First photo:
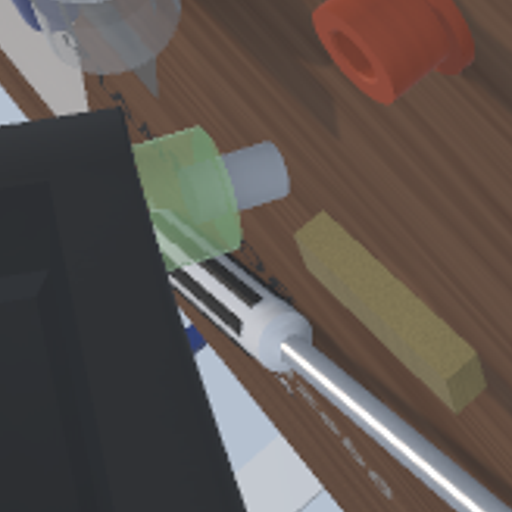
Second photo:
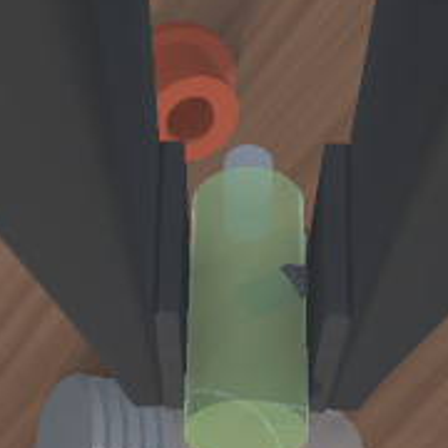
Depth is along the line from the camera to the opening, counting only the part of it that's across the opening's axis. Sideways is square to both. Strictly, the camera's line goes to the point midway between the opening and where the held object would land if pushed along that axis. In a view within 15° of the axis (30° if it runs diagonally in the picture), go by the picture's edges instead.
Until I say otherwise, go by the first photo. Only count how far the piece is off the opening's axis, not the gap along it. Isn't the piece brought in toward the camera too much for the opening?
Yes
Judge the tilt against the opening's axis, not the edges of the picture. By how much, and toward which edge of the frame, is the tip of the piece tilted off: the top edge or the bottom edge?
20.4° toward the bottom edge
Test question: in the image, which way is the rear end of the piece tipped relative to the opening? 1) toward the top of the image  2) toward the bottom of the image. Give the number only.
1
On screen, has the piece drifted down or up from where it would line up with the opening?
Down
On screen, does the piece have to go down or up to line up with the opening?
Up
